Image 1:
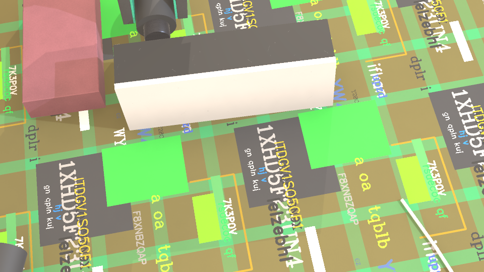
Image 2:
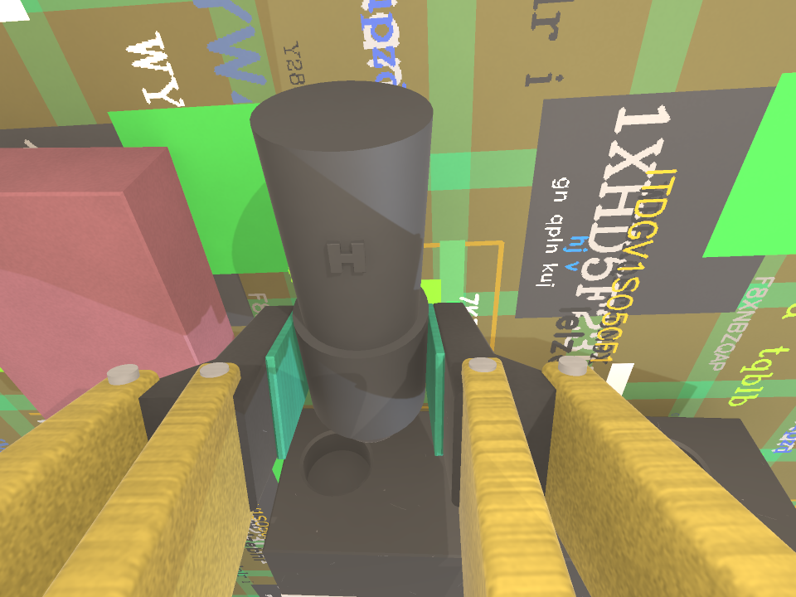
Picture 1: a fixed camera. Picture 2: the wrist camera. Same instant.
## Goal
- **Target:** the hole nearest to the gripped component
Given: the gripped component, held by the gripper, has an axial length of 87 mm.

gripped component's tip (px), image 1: (157, 38)
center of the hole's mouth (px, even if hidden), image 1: (143, 63)
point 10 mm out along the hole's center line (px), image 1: (142, 52)
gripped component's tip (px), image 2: (371, 413)
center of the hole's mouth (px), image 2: (336, 460)
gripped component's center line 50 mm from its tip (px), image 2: (358, 282)
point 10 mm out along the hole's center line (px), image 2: (334, 443)
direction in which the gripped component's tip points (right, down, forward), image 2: [0.01, 0.73, 0.68]
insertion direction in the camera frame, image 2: [0.00, 0.76, 0.65]
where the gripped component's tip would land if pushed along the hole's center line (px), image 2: (373, 455)
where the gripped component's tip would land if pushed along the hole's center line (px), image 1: (159, 63)

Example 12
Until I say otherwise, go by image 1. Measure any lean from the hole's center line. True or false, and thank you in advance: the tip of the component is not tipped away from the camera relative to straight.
False

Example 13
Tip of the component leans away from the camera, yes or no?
Yes

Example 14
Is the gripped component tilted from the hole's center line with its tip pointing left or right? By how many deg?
right, 1 degree

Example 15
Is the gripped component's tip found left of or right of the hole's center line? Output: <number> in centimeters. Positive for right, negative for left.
1.18
